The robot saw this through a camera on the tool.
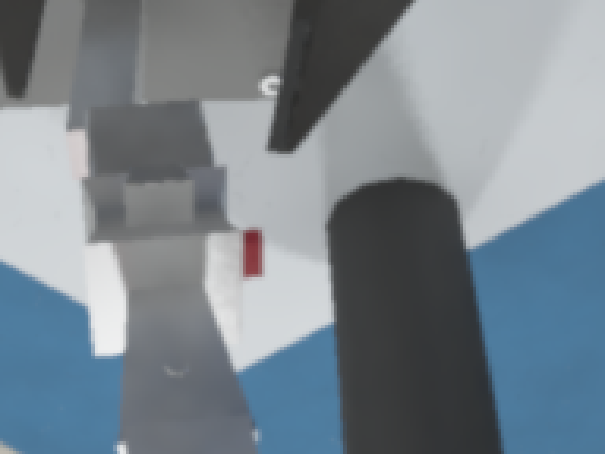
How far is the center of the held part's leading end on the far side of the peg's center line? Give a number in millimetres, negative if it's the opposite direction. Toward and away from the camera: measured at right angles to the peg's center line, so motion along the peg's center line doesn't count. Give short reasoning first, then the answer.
Leading end at [145, 151], peg at [101, 155]
Gap along the axis ≈ 9.6 mm
Pushed straight on, it lands at [147, 116]
Its miss has a component of 41.8 px toward the camera
Scale that way ≈ 4.12 px/mm
Offset = 41.8 / 4.12 = 10.1 mm
Final answer: -10.1
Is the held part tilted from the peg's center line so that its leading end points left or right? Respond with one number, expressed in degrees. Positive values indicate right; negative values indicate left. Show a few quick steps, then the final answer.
Leading end at [145, 151]
50 mm back along its center line: [173, 349]
If it were straight, that would be at [132, 387]
The difference has a component of 36.4 px right
At about 7.2 px/mm, that's 36.4 / 7.2 = 5.1 mm
Its rear end leans asin(5.1 / 50) = 6° that way, so its leading end points left
Final answer: -6
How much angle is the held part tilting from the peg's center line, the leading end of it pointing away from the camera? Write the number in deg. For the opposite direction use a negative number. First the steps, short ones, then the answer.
Leading end at [145, 151]
50 mm back along its center line: [173, 349]
If it were straight, that would be at [132, 387]
The difference has a component of 34.8 px toward the camera
At about 4.31 px/mm, that's 34.8 / 4.31 = 8.1 mm
Its rear end leans asin(8.1 / 50) = 9° that way, so its leading end points away from the camera
Final answer: 9
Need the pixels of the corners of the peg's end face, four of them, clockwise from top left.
[65, 131], [131, 129], [136, 178], [73, 180]
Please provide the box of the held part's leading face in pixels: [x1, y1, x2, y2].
[83, 98, 202, 203]
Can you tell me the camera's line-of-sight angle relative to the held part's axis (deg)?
33°
